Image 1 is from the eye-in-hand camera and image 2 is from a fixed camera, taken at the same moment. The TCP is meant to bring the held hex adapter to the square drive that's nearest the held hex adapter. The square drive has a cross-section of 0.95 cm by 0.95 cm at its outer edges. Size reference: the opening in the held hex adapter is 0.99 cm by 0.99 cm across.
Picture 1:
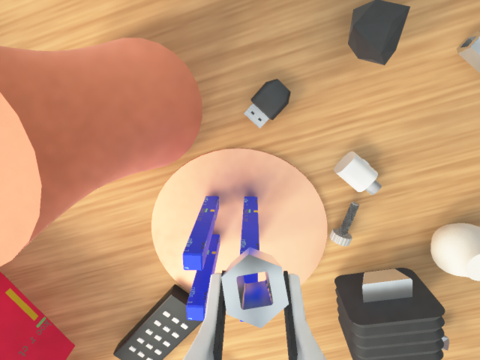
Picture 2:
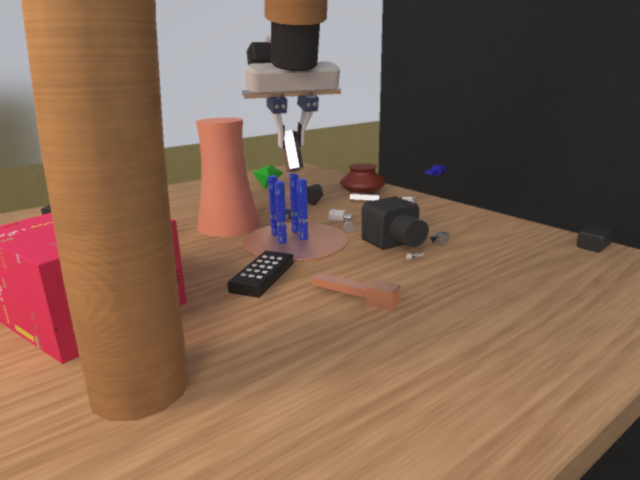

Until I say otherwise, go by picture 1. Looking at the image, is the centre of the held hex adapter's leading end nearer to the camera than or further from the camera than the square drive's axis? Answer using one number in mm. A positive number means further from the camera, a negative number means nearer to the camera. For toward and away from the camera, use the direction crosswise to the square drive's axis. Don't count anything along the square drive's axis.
+0.1
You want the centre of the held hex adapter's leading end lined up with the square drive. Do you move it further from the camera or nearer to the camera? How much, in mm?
nearer, 0.1 mm
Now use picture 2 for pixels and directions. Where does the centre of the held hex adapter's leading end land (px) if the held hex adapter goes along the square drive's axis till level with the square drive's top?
(295, 174)
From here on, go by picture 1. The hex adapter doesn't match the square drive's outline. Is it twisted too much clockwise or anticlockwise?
anticlockwise
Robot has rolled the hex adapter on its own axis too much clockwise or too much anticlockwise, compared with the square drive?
anticlockwise
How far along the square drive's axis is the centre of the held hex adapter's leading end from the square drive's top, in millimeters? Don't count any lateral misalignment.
5.4 mm
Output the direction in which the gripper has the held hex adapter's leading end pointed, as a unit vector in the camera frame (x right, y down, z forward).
[0.04, 0.17, 0.98]
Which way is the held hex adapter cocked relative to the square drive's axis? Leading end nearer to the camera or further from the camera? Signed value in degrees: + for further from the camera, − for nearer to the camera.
+28
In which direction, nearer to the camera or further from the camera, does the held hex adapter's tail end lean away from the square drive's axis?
nearer
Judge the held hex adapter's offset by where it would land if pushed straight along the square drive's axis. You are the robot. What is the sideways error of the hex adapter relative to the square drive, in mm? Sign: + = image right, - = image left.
+1.9 mm
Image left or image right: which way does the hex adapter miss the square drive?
Image right
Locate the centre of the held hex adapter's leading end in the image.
(253, 271)
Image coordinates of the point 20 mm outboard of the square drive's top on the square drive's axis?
(249, 292)
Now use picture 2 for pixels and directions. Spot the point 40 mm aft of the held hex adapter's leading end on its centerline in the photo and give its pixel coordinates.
(289, 138)
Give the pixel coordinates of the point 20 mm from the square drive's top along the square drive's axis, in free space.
(293, 158)
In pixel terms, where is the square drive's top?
(293, 174)
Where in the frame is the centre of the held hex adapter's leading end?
(295, 169)
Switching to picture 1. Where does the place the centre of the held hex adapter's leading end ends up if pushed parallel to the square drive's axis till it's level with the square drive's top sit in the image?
(253, 264)
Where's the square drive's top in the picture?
(249, 264)
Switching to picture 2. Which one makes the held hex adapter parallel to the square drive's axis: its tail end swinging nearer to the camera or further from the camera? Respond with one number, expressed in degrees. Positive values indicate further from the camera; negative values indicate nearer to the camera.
-27
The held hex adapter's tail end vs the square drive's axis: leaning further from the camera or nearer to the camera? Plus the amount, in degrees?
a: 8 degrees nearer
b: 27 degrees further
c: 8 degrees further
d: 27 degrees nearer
b
